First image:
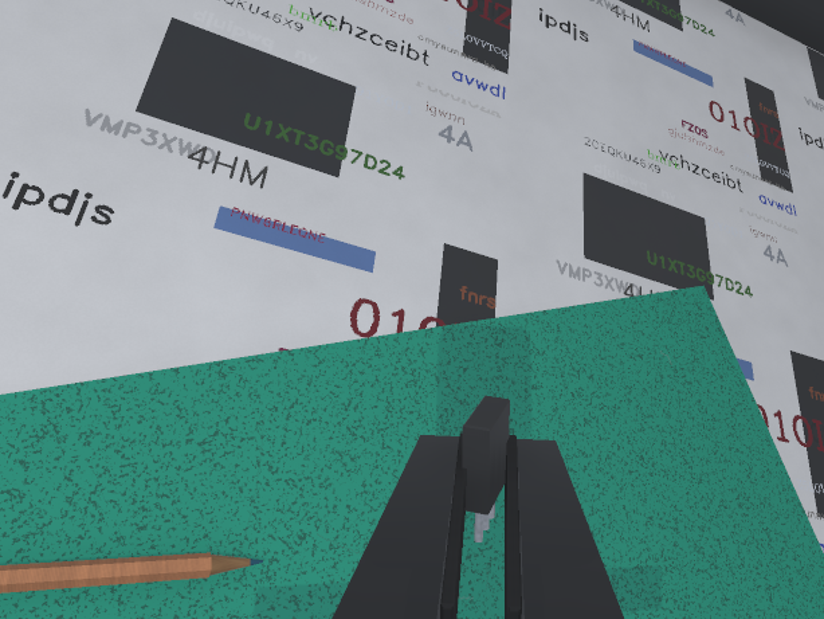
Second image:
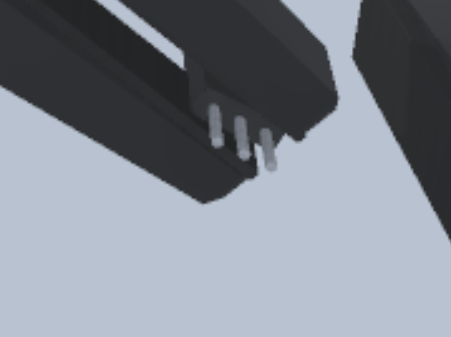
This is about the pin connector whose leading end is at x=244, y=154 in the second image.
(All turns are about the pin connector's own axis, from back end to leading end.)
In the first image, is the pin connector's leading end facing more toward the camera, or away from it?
Away
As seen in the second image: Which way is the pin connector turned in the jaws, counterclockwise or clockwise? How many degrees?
16° counterclockwise
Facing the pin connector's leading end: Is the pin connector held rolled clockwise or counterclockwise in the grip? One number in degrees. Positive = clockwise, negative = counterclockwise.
-16
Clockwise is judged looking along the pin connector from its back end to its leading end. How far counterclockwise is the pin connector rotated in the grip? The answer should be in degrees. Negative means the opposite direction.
-16
